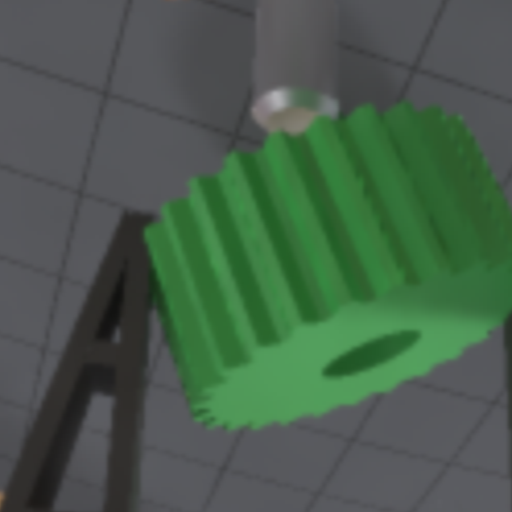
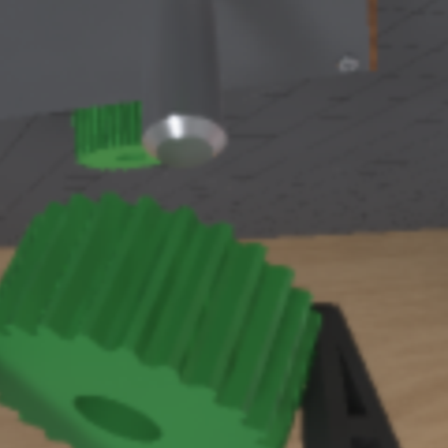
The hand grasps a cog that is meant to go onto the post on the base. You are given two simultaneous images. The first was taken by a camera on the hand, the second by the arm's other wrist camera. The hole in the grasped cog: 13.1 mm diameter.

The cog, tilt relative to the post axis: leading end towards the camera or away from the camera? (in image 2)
away
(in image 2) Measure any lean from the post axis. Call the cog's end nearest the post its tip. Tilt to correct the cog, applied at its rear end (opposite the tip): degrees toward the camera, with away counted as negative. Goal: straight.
-6°
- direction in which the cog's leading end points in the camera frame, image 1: [-0.35, -0.78, 0.52]
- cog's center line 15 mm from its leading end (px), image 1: [352, 308]
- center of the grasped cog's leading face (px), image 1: [309, 207]
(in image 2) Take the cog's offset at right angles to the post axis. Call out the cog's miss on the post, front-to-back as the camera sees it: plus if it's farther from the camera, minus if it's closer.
+8.8 mm
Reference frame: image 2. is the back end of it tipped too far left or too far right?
left
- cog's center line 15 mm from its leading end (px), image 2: [134, 379]
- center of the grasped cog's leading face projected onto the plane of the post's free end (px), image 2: [167, 183]
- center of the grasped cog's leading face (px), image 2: [170, 293]
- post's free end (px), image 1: [295, 124]
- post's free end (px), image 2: [184, 152]
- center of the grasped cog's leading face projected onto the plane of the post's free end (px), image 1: [309, 88]
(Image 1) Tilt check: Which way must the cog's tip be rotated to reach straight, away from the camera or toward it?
The tip must be rotated 4° away from the camera.
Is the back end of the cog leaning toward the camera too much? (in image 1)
No
